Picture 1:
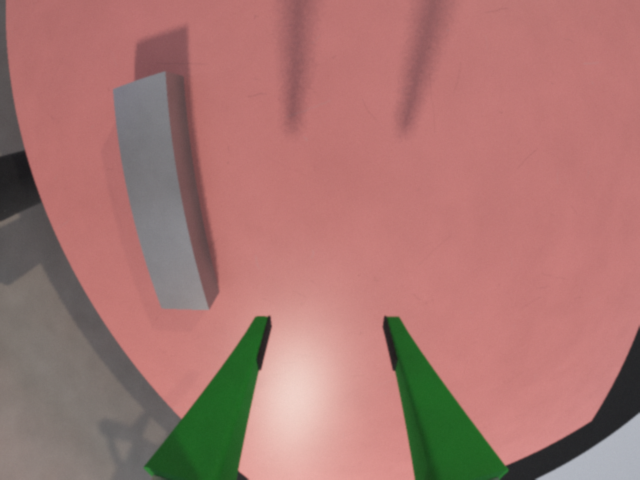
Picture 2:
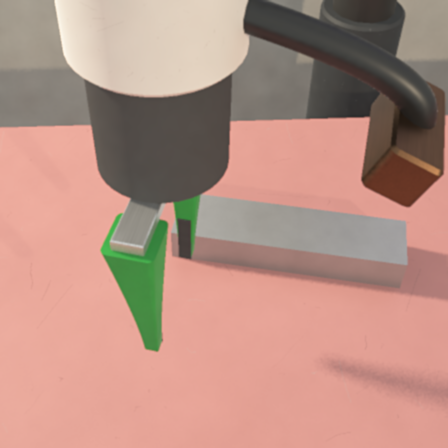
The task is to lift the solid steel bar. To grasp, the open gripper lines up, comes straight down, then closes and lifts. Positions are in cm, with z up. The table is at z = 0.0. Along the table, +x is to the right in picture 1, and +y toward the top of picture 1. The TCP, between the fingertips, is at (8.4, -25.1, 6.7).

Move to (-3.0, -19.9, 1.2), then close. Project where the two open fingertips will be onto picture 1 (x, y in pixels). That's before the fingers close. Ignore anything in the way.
(131, 201) and (200, 197)

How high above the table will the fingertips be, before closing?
1.2 cm

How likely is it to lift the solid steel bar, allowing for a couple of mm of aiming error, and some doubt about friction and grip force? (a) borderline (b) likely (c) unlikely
b
